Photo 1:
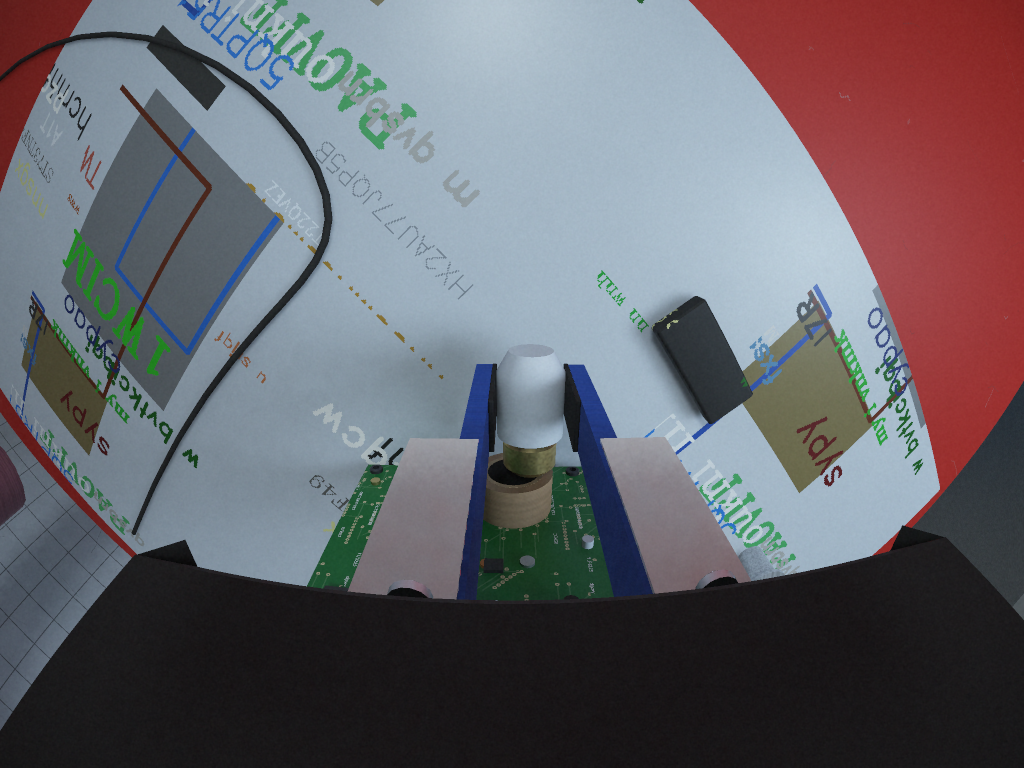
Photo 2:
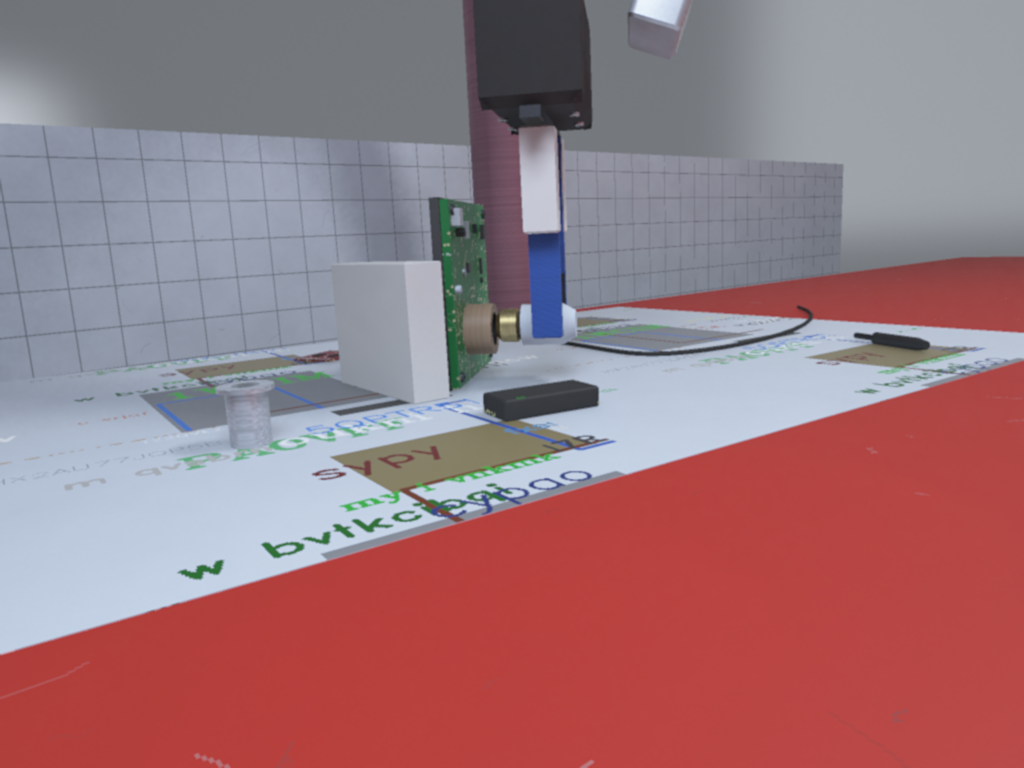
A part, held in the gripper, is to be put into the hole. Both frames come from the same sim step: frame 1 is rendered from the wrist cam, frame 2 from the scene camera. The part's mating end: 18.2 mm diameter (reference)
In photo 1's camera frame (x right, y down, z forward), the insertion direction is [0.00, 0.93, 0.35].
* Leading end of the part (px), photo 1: (529, 468)
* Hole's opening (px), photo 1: (513, 471)
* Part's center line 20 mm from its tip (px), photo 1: (530, 416)
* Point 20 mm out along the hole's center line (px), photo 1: (513, 421)
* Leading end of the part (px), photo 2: (497, 325)
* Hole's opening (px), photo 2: (494, 328)
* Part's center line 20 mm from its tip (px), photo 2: (534, 324)
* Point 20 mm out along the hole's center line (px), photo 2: (530, 327)
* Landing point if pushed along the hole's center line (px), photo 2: (493, 325)
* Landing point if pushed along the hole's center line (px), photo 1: (529, 474)

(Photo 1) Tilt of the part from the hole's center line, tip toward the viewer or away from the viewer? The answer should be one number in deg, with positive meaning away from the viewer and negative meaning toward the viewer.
0.0

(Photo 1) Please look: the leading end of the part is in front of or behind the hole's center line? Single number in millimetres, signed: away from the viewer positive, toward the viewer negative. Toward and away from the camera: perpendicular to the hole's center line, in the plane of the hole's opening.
-2.1

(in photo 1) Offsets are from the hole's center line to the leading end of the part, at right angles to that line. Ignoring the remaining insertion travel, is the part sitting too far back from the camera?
No.

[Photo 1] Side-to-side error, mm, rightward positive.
5.6 mm

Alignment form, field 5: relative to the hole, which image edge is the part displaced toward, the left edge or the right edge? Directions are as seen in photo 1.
Right edge

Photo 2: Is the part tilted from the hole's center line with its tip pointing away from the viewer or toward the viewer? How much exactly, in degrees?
0.0°
